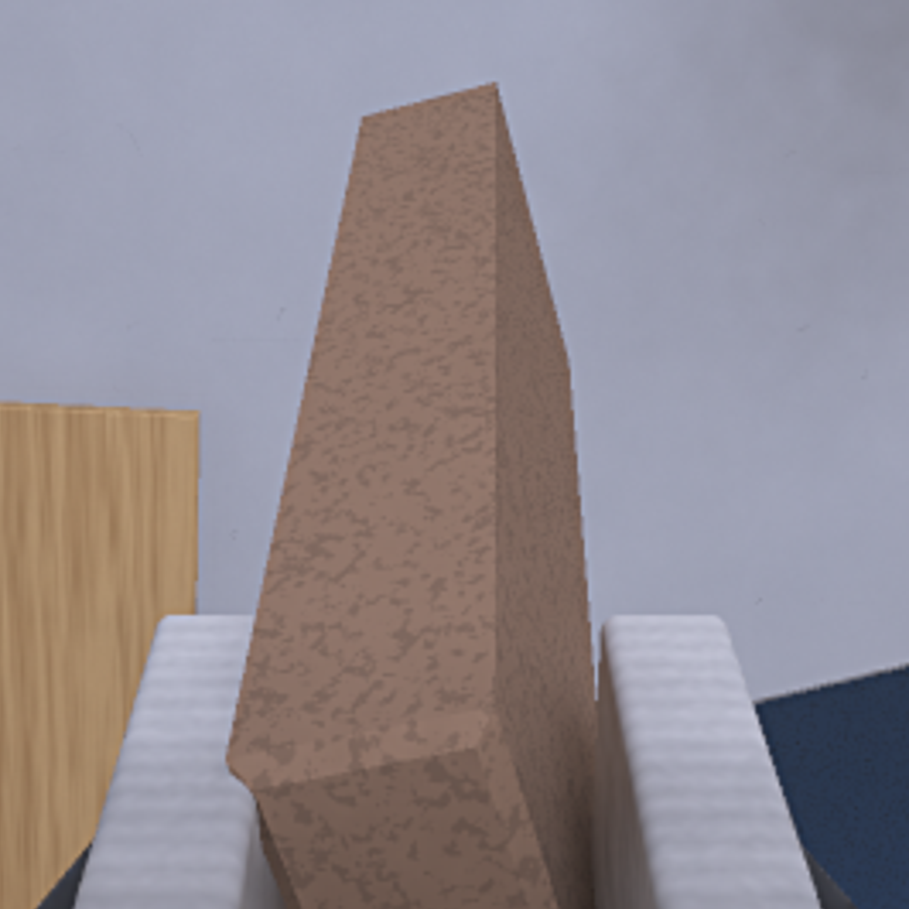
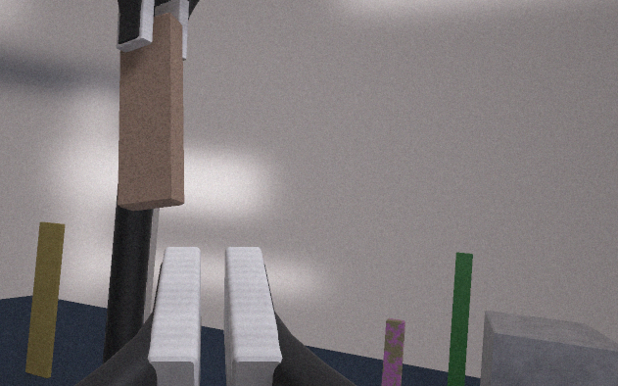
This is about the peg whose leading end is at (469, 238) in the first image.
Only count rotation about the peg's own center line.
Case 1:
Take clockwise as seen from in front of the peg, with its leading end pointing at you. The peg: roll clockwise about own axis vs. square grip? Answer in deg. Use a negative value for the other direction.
15

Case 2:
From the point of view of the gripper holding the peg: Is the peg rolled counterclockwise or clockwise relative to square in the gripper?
counterclockwise
